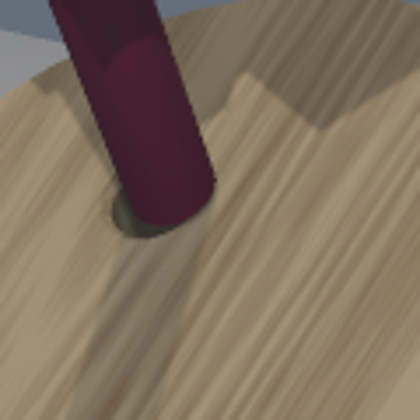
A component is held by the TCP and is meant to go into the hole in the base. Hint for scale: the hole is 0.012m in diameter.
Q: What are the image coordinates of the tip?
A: [172, 189]

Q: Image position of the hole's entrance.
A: [151, 195]

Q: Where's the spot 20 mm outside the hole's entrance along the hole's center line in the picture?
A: [113, 96]

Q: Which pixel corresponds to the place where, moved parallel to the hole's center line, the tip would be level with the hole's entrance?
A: [174, 196]

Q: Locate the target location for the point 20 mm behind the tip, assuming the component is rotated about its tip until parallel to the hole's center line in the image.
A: [134, 89]

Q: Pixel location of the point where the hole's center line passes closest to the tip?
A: [149, 189]

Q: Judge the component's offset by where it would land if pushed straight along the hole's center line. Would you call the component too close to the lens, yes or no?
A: Yes

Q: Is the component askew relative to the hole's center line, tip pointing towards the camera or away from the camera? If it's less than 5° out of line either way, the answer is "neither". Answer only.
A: neither

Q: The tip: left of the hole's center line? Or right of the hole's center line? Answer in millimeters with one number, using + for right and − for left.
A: 2.8

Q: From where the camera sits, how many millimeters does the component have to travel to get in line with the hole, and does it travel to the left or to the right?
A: 2.8 mm, to the left

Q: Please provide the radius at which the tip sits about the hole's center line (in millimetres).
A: 3.3
